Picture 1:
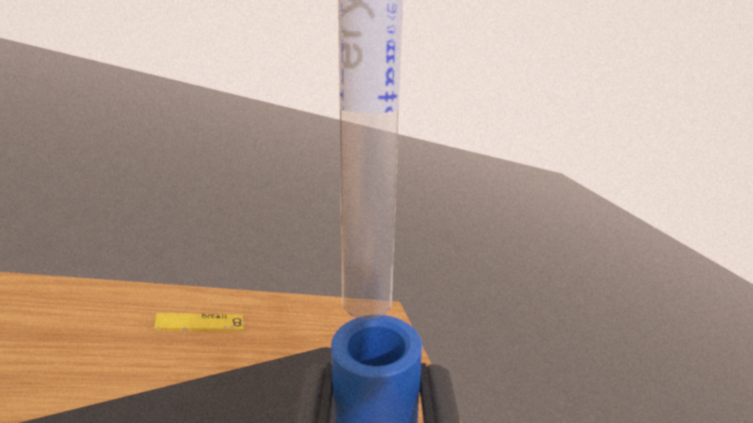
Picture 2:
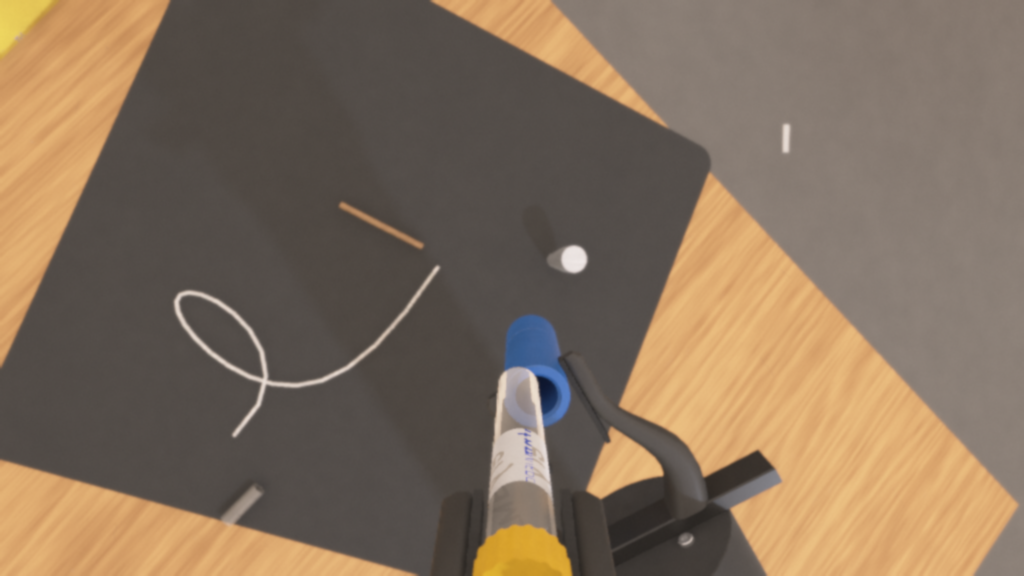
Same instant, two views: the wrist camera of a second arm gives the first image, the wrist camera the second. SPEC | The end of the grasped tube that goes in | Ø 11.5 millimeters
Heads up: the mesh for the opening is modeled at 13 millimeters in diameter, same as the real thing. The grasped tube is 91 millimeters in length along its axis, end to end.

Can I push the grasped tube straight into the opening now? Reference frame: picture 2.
Not yet. Shift the grasped tube 5.4 mm right and 5.7 mm away from the camera. Then guide it straight in.
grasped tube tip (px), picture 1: (366, 305)
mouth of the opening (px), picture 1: (376, 341)
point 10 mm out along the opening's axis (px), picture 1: (376, 303)
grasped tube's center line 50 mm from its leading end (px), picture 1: (369, 82)
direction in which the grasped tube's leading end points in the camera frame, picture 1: [-0.02, 0.93, 0.37]
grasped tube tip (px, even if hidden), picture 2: (518, 385)
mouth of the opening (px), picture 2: (536, 397)
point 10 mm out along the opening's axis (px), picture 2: (538, 410)
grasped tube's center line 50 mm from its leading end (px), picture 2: (519, 464)
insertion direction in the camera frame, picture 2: [0.00, -0.19, 0.98]
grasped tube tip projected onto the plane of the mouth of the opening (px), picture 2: (517, 380)
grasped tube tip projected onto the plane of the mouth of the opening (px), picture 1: (367, 320)

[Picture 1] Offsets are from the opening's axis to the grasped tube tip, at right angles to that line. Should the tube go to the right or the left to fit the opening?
It should go to the right.

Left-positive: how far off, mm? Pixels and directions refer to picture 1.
2.1 mm
